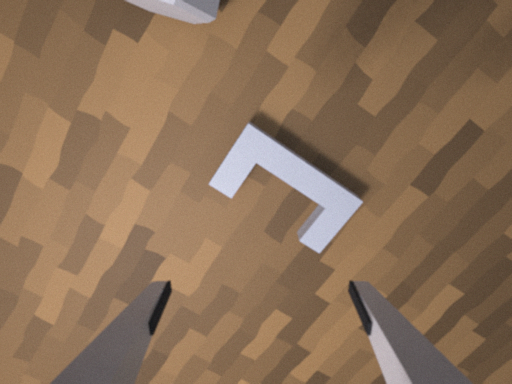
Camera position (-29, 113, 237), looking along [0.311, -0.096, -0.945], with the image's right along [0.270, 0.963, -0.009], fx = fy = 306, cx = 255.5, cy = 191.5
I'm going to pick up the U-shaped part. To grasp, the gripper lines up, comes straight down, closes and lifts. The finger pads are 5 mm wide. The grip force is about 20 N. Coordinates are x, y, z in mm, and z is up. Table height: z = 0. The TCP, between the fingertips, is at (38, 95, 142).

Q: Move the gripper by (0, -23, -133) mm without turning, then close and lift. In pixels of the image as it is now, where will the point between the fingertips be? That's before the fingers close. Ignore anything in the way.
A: (231, 187)

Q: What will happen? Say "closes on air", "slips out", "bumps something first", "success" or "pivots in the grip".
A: slips out
